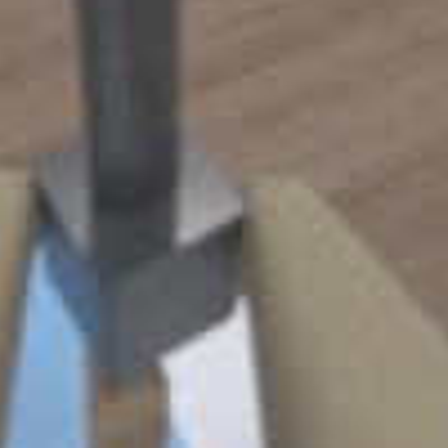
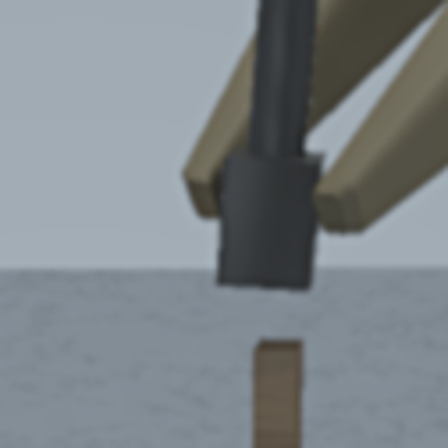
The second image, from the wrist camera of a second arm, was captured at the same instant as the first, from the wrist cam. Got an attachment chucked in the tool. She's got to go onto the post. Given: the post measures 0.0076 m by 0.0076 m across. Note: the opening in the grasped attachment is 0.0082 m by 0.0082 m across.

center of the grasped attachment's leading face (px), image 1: (139, 291)
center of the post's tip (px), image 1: (126, 363)
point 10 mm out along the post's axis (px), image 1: (126, 310)
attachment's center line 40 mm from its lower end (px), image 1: (130, 56)
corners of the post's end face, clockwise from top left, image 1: (83, 346), (144, 324), (170, 379), (107, 404)
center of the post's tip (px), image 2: (278, 344)
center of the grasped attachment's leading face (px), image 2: (266, 281)
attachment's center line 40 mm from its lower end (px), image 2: (286, 24)
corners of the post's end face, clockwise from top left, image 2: (261, 337), (304, 339), (295, 351), (252, 350)
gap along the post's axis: 1.11 cm
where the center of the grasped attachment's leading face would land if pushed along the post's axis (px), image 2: (265, 345)
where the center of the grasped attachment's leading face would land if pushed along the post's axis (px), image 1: (139, 349)
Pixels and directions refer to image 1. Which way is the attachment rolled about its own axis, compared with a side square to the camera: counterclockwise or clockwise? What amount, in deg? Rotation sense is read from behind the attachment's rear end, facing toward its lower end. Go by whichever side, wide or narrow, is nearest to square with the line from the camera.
counterclockwise, 28°
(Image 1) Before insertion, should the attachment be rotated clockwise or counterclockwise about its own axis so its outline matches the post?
clockwise
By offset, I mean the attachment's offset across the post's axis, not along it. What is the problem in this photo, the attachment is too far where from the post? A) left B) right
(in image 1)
B
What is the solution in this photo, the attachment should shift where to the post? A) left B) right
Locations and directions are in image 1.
A
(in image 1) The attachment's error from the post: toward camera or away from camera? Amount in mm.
Away from camera, 1.7 mm.
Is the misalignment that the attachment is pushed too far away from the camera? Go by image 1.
Yes
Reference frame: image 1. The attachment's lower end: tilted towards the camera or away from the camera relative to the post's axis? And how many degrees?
away, 5°
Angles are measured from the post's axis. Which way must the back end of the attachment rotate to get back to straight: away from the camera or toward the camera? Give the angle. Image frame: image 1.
Away from the camera, 5°
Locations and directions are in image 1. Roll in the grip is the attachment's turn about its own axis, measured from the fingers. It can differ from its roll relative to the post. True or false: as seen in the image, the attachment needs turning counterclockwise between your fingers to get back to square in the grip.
False
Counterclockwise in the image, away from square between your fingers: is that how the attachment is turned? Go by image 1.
Yes
